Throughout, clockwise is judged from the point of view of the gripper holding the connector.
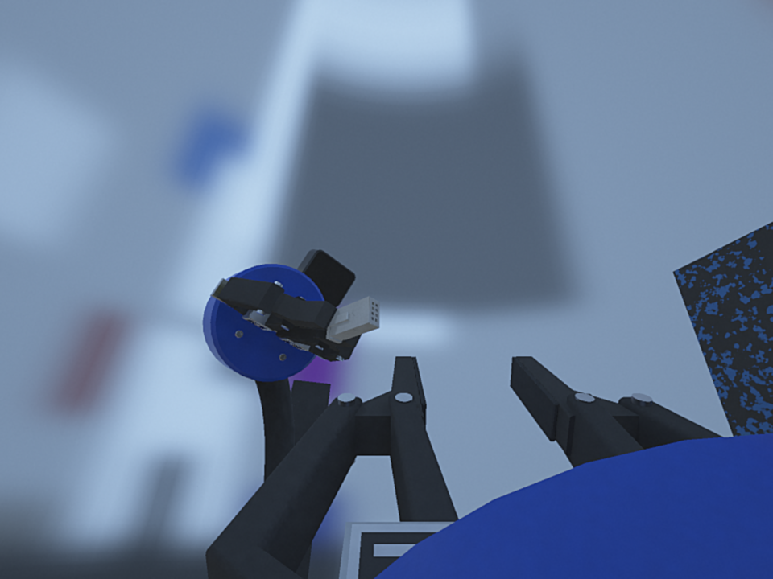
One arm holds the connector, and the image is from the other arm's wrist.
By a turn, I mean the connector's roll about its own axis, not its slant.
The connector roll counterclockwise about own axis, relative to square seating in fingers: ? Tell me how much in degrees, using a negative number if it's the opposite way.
-14
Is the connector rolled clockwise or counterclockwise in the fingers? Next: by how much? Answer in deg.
Clockwise, 14 degrees
